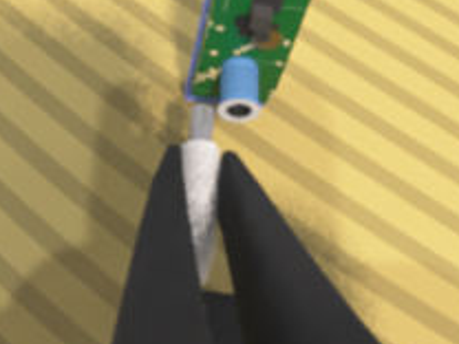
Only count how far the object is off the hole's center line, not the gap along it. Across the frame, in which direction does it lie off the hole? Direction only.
left
